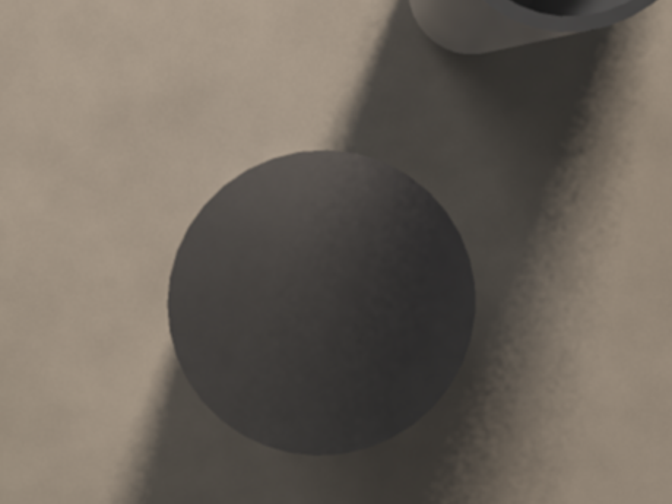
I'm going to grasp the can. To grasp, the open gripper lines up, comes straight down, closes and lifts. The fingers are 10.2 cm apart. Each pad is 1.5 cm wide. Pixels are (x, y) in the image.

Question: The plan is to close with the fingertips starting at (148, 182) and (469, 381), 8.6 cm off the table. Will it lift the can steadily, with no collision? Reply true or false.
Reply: true
